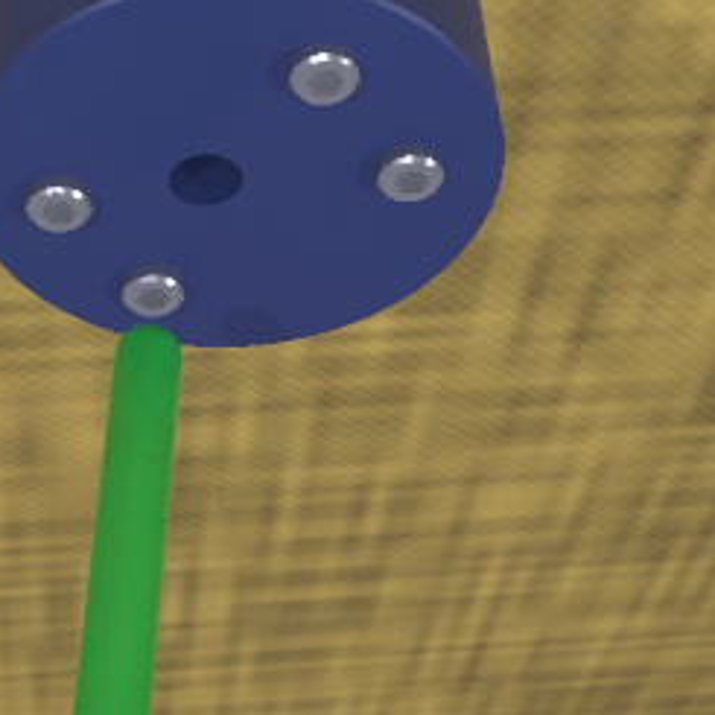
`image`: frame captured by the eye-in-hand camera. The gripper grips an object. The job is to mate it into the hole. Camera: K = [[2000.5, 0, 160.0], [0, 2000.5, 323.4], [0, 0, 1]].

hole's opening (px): (205, 180)
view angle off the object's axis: 52°
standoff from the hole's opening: 11.5 mm
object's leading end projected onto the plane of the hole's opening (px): (148, 221)
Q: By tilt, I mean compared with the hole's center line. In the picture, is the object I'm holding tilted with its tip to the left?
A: No
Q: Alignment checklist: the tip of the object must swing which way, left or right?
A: left
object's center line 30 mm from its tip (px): (115, 675)
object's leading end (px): (150, 331)
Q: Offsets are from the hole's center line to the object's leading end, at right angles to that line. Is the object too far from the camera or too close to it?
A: Too far from the camera, by 4.6 mm.
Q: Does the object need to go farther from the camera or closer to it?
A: Closer to the camera, by 4.6 mm.
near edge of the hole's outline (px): (205, 154)
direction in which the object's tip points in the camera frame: [0.08, -0.78, 0.62]
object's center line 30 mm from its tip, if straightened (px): (159, 676)
